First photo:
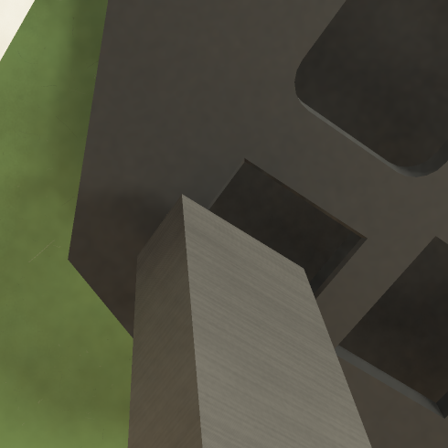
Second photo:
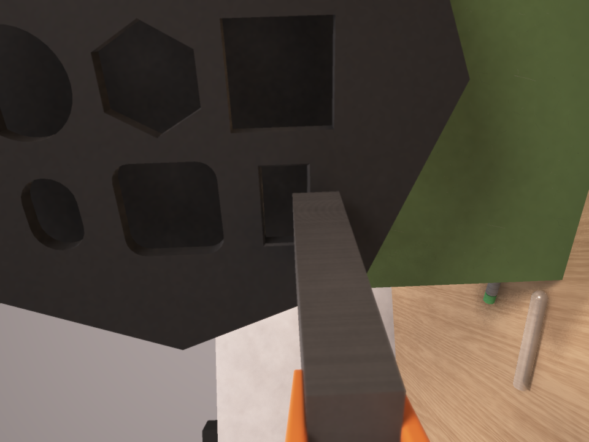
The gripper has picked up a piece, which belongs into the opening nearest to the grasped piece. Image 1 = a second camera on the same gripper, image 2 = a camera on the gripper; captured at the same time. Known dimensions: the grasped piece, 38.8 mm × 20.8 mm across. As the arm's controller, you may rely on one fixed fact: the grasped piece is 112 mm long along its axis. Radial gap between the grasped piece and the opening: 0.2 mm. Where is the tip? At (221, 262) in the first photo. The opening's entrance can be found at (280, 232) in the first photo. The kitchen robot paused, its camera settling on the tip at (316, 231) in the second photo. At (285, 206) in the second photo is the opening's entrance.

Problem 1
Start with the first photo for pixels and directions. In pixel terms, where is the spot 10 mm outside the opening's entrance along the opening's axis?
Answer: (286, 249)
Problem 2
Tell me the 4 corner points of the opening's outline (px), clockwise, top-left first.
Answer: (245, 163), (362, 239), (313, 296), (198, 226)
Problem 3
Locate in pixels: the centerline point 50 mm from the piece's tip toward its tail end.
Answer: (240, 375)
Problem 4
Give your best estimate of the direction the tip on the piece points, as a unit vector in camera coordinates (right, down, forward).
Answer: [-0.03, -0.44, 0.90]
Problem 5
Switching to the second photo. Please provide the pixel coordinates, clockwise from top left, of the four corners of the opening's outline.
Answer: (260, 167), (307, 165), (308, 242), (265, 244)
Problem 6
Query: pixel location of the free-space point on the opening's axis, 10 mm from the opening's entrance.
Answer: (285, 215)
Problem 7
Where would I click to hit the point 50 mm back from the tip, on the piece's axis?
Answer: (326, 294)
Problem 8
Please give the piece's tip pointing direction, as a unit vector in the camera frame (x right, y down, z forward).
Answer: [-0.03, -0.43, 0.90]
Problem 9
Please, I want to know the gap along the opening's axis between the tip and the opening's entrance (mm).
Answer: 5.8 mm
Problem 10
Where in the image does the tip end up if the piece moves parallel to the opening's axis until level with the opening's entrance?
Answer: (315, 225)
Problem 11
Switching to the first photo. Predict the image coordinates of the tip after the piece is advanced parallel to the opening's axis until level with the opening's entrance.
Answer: (219, 252)
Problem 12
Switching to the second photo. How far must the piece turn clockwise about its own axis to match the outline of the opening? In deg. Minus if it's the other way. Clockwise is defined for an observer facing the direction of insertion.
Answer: 0
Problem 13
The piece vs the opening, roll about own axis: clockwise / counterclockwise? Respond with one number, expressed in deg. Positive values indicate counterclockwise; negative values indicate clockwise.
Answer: 0
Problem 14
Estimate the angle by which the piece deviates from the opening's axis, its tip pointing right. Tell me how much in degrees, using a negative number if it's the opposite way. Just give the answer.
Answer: 0
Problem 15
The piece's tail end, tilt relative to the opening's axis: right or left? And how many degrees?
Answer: 0 degrees
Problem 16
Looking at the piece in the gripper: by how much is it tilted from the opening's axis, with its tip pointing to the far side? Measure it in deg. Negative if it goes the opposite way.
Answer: 0
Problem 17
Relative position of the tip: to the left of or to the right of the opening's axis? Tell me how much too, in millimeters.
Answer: right, 13.1 mm
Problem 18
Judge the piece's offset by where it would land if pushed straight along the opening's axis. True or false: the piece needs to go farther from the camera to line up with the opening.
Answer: False
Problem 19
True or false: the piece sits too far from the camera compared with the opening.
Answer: True
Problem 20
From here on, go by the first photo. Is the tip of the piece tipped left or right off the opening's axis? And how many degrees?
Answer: 0 degrees
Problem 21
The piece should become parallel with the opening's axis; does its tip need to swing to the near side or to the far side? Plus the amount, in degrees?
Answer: 0 degrees
